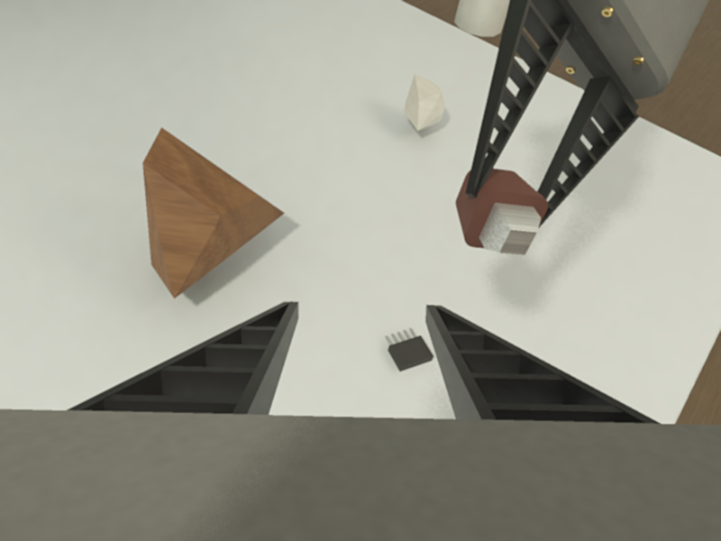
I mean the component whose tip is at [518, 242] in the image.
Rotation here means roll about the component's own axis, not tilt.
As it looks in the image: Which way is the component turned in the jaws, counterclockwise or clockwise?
counterclockwise
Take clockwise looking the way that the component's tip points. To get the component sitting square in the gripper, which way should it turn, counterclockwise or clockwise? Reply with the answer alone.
counterclockwise
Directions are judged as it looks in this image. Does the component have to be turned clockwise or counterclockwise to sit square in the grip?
clockwise
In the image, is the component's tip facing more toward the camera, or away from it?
toward
